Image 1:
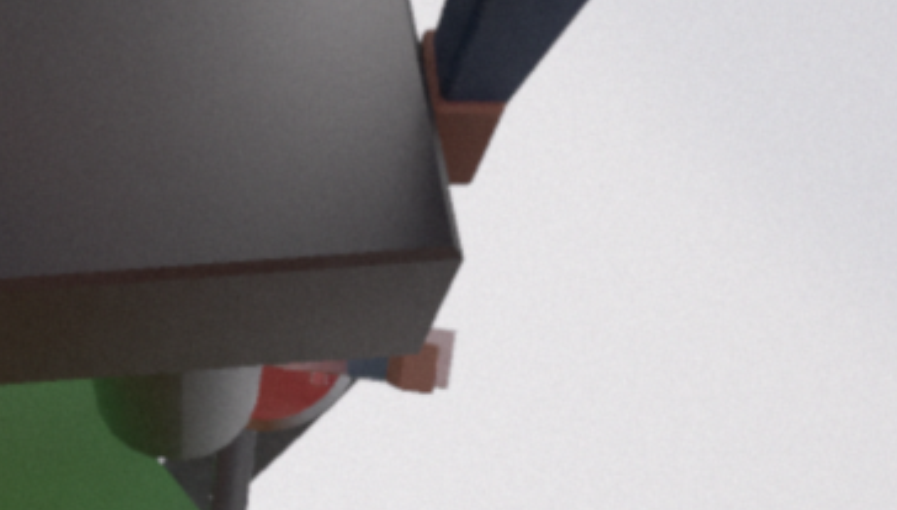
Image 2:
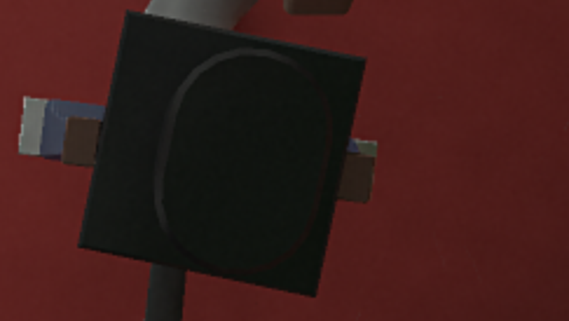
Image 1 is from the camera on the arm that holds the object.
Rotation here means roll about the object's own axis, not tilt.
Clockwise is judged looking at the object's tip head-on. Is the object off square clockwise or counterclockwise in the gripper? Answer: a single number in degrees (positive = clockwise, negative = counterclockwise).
4

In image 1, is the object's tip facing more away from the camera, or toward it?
Away
